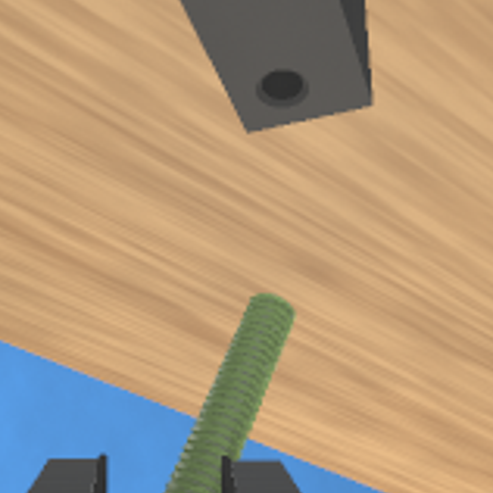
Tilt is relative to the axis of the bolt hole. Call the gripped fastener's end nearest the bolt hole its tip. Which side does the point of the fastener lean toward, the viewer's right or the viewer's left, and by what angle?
The viewer's right, 17°

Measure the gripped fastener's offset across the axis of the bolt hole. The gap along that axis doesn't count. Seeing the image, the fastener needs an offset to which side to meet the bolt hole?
The right

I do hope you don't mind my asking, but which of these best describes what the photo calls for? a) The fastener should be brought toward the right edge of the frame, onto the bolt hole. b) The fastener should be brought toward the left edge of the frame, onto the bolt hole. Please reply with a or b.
a

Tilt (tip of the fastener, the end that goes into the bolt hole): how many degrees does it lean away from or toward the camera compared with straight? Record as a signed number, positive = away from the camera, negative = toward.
8°

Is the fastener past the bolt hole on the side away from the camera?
No
